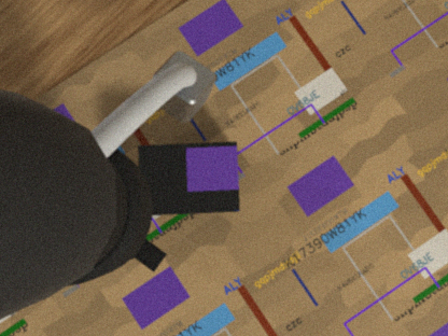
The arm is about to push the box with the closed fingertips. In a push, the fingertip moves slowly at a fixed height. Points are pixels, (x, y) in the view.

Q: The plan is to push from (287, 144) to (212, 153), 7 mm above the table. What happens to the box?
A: It slides, and turns counterclockwise by about 20° (seen from above).

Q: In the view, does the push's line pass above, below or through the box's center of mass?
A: Above it
